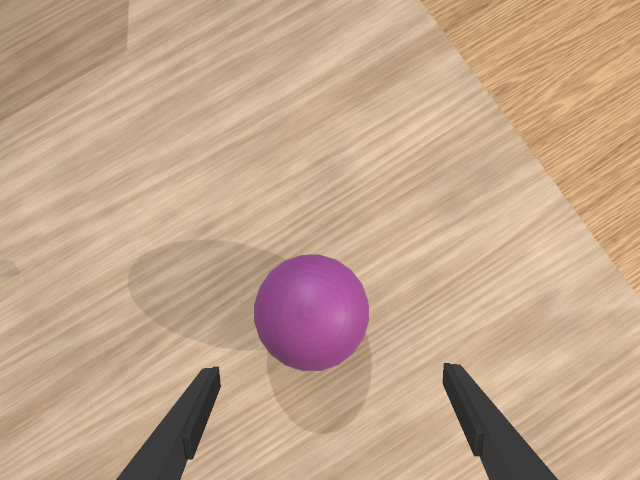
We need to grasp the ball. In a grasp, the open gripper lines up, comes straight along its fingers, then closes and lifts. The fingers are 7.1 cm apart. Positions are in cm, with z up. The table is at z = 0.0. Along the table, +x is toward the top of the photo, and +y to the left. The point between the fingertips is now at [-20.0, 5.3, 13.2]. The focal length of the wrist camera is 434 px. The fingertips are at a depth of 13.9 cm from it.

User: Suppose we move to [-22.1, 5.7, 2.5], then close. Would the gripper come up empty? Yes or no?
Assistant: Yes

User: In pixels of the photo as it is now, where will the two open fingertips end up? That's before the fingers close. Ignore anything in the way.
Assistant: [258, 386] and [386, 384]
